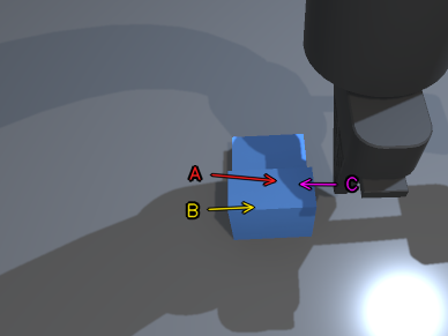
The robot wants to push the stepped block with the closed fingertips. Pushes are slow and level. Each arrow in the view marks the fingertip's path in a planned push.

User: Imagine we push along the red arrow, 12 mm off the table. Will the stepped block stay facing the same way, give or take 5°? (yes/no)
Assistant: no
